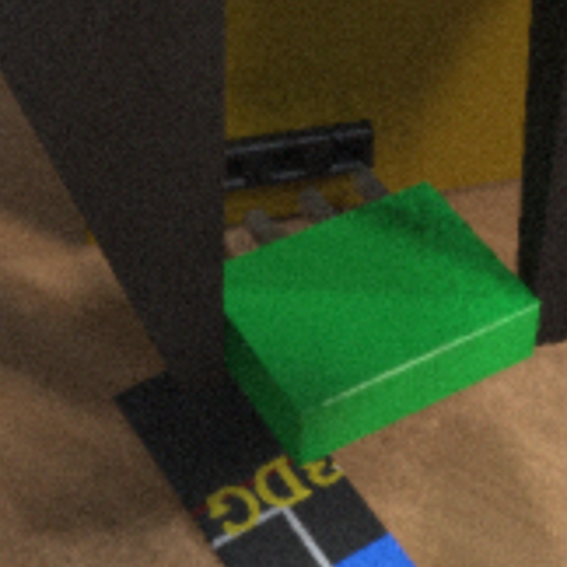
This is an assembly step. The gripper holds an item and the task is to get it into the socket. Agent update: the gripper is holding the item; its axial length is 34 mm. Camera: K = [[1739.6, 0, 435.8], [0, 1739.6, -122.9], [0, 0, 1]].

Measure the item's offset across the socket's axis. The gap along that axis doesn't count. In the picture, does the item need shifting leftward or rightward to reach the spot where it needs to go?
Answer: It needs shifting leftward.
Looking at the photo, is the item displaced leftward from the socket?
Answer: No
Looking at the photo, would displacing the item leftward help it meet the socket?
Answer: Yes
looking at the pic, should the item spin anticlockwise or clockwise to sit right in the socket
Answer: anticlockwise
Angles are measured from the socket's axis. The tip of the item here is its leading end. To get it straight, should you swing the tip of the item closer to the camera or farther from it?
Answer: farther
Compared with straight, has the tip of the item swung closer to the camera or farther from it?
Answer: closer
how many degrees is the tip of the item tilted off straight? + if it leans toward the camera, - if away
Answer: +2.2°
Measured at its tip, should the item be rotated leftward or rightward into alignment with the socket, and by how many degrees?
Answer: Rightward, 20.1°
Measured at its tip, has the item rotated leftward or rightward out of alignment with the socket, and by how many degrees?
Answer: Leftward, 20.1°
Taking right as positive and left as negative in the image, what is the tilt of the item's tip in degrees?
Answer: -20.1°
